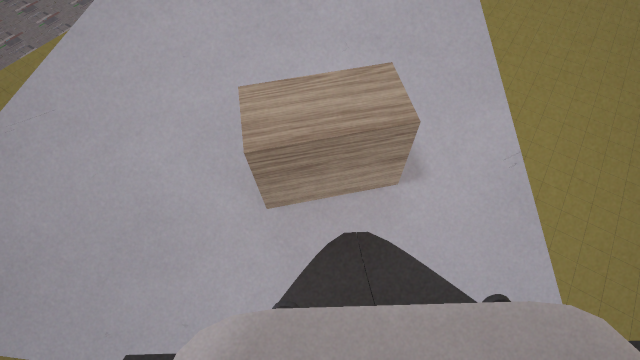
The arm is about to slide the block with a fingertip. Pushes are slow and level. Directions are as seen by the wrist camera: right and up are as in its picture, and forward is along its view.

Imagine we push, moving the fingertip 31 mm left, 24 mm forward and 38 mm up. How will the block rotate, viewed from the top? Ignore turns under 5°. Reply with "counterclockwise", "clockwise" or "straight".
clockwise
